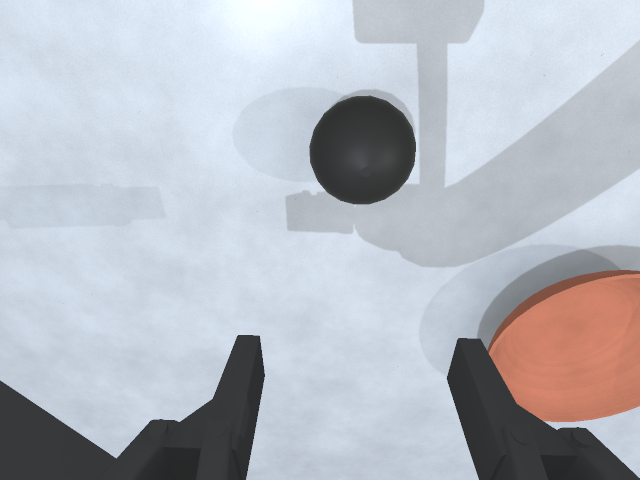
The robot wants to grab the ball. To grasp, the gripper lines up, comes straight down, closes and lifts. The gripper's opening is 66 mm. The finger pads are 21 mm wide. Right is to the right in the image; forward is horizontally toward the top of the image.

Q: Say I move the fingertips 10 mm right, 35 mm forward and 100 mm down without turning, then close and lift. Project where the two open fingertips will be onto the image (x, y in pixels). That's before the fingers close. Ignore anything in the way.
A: (304, 161) and (430, 161)

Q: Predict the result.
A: It's held firmly, and lifts cleanly.
